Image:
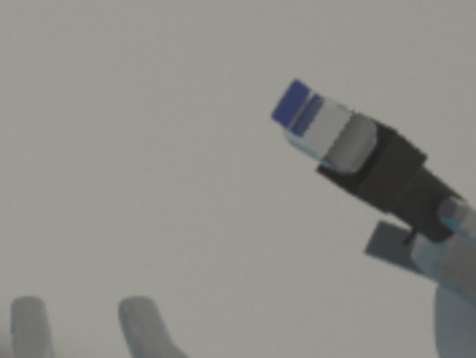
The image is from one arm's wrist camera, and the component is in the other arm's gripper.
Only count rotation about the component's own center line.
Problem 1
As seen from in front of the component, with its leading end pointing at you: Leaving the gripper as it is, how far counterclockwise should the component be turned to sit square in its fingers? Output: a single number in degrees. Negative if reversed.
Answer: 9.6

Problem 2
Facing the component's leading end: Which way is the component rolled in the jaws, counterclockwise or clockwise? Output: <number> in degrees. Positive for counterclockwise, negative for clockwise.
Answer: -9.6

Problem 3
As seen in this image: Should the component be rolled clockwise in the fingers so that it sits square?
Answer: no
